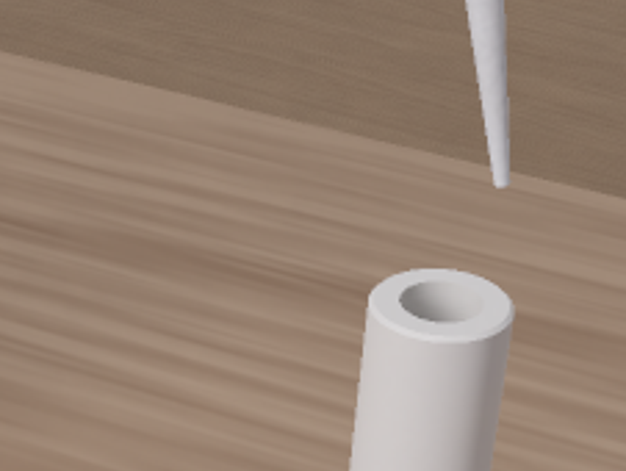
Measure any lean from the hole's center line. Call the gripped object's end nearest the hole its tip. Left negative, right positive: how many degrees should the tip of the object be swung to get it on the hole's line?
-12°
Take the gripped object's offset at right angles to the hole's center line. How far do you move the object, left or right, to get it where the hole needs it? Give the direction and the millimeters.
4 mm left
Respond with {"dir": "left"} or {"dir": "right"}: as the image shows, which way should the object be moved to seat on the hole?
{"dir": "left"}
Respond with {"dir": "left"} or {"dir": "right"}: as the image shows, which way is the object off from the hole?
{"dir": "right"}
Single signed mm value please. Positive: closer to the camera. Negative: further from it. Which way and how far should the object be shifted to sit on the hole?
-6
